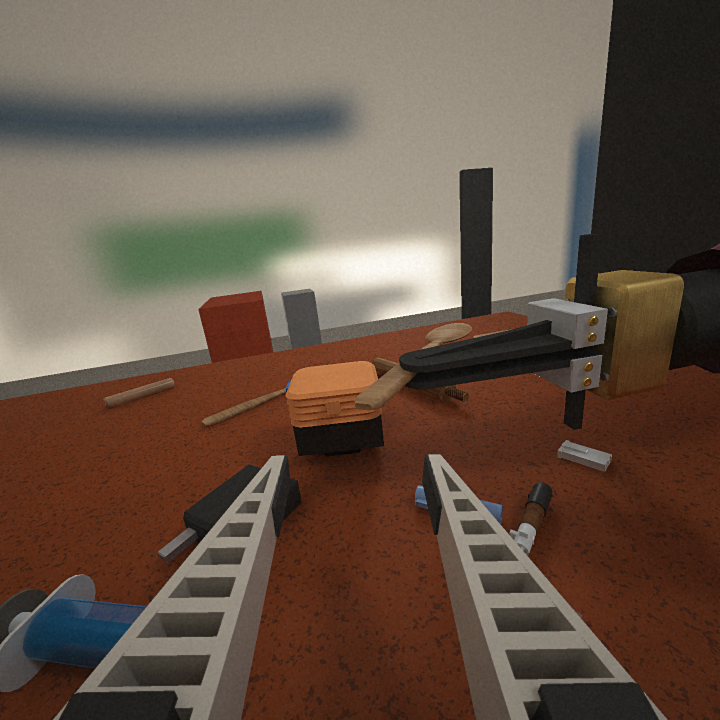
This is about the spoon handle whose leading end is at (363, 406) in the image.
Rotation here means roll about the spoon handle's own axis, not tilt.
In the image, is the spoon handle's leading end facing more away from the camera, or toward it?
toward

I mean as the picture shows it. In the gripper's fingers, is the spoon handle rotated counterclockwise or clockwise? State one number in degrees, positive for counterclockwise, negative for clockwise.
4
